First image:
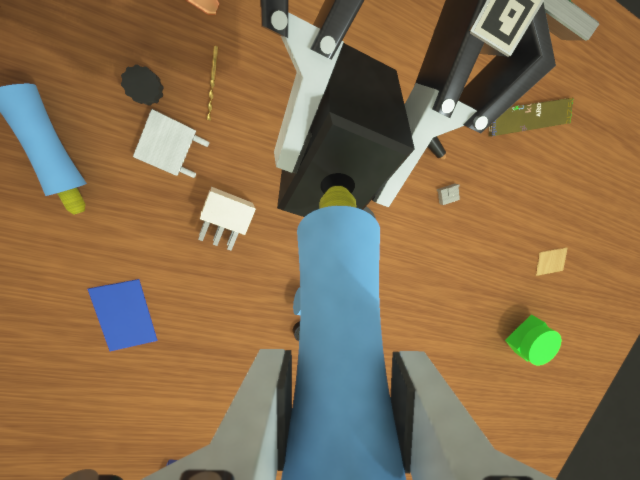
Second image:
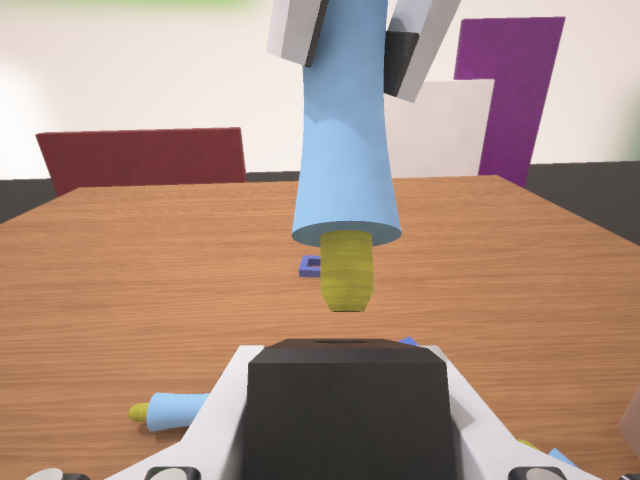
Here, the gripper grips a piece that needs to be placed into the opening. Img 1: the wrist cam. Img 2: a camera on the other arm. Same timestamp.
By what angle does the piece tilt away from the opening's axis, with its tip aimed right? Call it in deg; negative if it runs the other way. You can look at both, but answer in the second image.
0.0
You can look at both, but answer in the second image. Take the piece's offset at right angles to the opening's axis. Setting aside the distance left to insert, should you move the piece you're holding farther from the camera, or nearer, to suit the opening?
Farther
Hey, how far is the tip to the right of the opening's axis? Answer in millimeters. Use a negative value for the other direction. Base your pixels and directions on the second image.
1.6
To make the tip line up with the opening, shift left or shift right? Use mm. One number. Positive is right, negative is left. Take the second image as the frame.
-1.6
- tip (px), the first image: [337, 194]
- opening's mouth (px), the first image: [337, 186]
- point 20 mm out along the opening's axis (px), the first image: [338, 228]
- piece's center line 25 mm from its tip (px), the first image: [338, 252]
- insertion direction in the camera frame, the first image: [0.02, -0.80, 0.59]
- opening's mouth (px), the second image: [340, 341]
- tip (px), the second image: [347, 311]
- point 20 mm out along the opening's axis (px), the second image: [339, 257]
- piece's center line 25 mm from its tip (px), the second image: [345, 208]
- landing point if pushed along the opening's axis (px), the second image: [347, 342]
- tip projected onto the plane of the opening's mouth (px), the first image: [337, 180]
